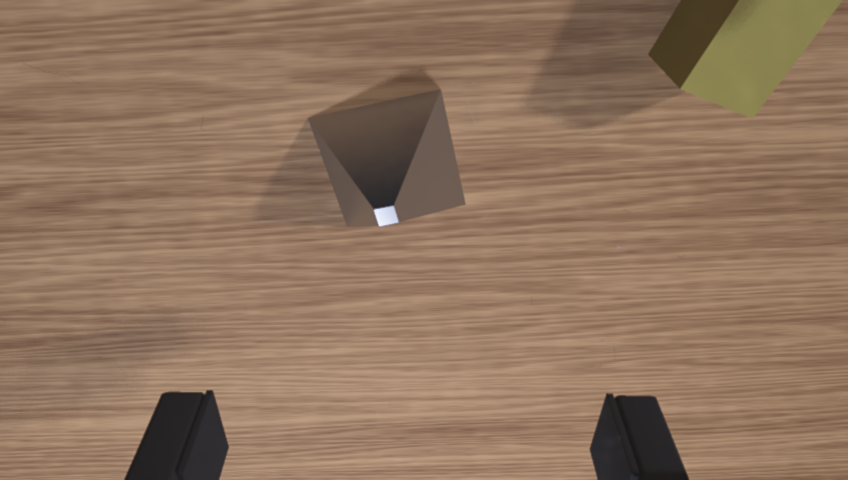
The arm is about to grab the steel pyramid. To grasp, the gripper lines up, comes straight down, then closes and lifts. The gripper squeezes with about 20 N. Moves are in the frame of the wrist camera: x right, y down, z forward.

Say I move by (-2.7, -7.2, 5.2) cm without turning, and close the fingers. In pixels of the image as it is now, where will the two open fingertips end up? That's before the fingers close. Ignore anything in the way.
(194, 145) and (468, 149)

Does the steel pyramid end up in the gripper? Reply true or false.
false
